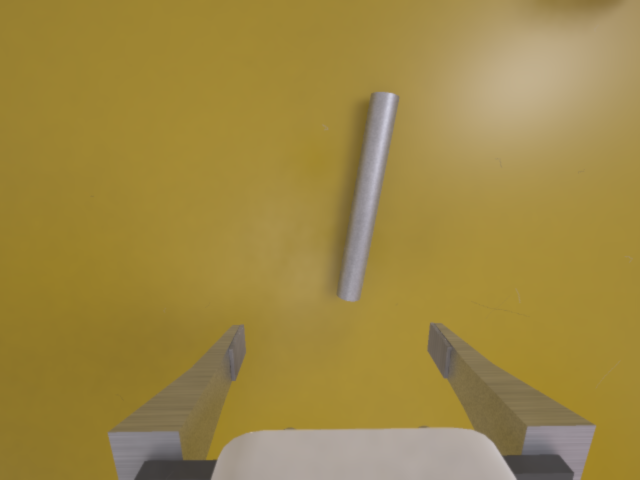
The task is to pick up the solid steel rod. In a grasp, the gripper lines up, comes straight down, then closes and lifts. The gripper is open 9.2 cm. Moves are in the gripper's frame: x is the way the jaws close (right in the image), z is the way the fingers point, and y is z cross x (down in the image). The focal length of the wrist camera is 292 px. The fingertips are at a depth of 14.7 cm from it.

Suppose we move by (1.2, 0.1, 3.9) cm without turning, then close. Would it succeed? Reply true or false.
false

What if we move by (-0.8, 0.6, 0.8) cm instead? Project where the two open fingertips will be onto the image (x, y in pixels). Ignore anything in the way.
(233, 339) and (406, 338)

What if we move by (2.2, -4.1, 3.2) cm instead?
(291, 242) and (451, 241)

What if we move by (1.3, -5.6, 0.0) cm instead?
(266, 227) and (468, 226)
